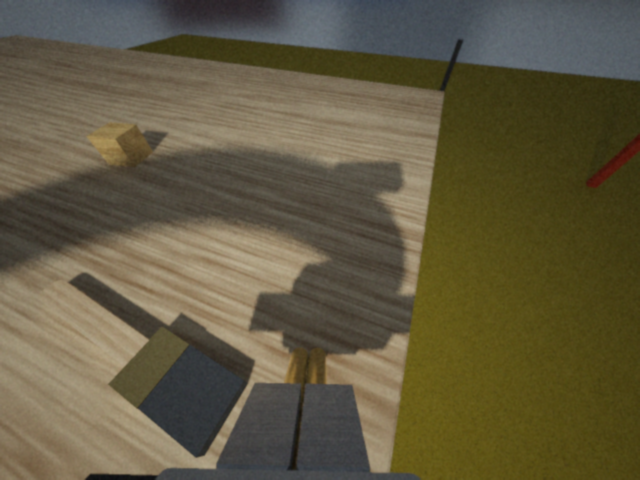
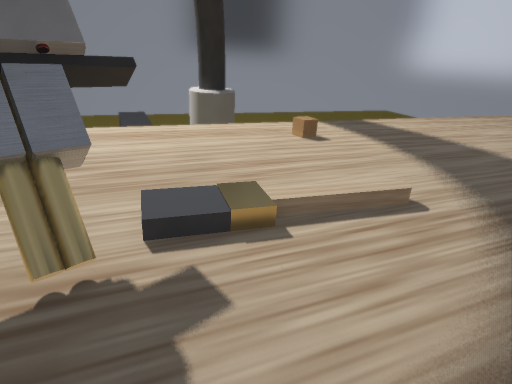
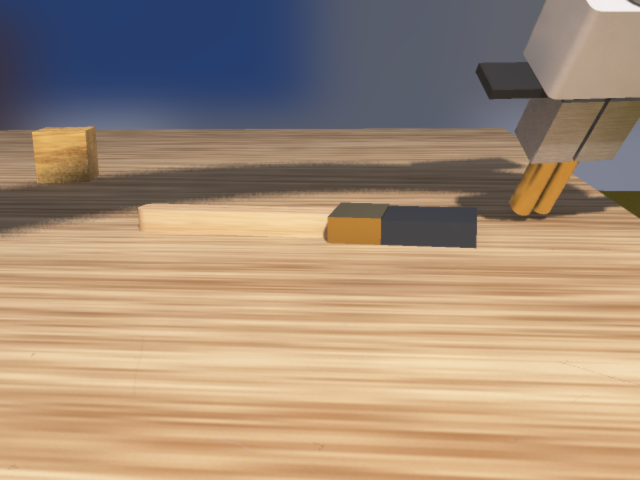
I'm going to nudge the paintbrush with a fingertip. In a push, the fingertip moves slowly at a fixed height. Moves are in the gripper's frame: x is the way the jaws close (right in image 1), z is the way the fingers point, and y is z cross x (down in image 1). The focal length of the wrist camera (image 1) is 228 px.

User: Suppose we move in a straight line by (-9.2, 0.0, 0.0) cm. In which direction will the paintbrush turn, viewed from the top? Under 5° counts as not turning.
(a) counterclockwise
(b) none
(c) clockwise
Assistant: c

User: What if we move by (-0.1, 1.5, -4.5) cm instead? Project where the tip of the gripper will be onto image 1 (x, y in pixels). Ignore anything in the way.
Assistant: (300, 440)

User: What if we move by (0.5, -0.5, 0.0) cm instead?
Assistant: (315, 350)
